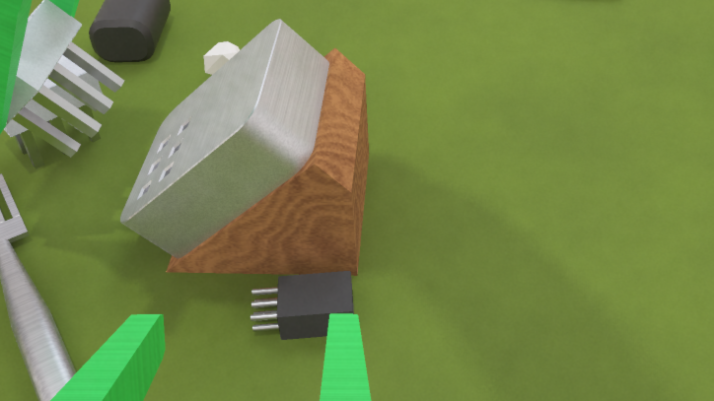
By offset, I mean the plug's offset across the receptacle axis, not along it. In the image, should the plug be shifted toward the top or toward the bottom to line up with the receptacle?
Toward the top

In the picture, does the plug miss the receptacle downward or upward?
It misses downward in the picture.
